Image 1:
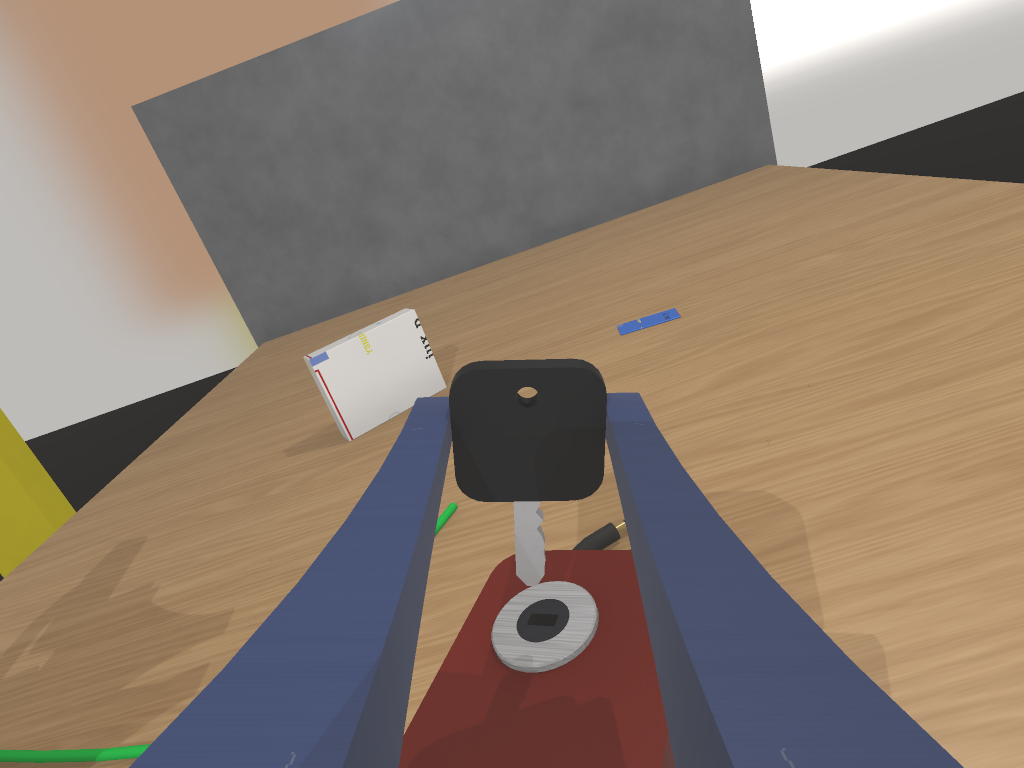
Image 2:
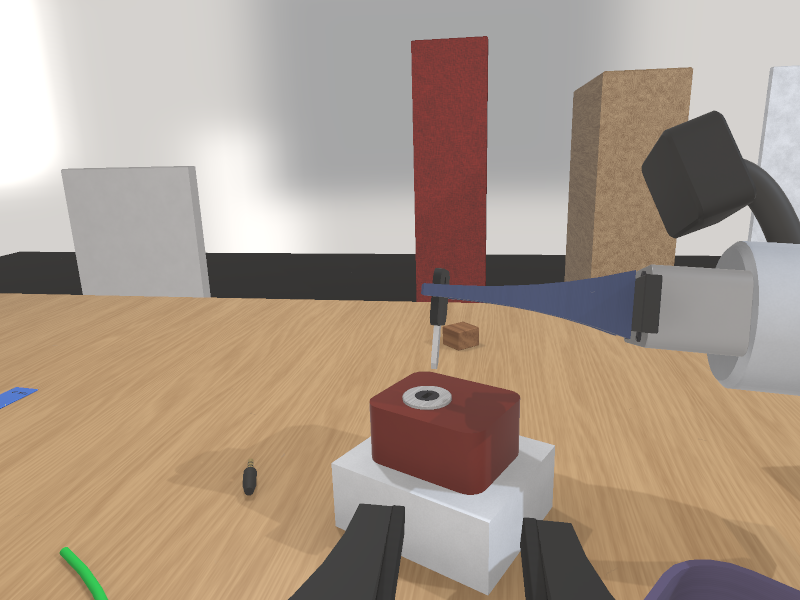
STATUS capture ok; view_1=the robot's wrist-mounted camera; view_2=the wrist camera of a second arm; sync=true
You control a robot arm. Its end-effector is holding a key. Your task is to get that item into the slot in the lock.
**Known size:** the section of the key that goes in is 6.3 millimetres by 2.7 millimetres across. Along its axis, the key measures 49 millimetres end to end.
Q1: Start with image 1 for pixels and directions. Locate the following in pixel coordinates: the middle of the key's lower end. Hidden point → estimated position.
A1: (531, 581)
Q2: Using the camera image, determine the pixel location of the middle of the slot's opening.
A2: (542, 619)
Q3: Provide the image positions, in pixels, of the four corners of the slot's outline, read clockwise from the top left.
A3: (531, 613), (559, 614), (554, 626), (526, 624)
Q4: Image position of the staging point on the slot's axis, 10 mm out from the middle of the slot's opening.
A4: (528, 585)
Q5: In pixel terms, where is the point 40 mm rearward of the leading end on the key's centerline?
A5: (527, 410)
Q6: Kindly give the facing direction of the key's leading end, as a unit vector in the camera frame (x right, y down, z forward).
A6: [0.03, 0.90, 0.43]
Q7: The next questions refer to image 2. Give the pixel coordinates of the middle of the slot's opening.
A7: (427, 395)
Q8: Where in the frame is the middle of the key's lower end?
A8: (434, 368)
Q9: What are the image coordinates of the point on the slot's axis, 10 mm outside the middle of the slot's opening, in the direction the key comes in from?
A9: (426, 376)
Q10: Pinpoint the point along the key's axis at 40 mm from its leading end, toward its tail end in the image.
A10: (441, 287)
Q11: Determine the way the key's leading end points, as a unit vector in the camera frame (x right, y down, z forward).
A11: [-0.09, 1.00, -0.01]
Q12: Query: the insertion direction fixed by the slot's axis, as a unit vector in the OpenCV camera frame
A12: [0.03, 0.96, 0.27]
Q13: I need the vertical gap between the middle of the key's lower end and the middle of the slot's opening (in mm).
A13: 13.6 mm
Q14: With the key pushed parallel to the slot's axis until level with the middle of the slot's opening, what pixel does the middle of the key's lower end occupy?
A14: (434, 394)
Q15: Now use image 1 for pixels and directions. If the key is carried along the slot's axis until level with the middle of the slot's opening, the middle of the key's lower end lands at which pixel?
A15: (551, 629)
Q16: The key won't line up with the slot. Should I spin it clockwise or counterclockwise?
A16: Spin it 21° clockwise.
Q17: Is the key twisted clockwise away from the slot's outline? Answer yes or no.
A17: No
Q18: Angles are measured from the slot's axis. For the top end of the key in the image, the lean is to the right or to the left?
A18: right
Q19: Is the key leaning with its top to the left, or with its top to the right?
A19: Top to the right
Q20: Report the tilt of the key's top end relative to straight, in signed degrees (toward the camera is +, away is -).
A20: +7°
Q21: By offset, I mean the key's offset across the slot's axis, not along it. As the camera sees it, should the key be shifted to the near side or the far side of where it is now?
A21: the far side
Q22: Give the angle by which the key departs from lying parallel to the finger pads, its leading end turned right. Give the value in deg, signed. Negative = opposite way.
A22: 0
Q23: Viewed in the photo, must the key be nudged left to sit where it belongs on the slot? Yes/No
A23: Yes
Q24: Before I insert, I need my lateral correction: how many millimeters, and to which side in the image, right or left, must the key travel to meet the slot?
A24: 1.0 mm, left
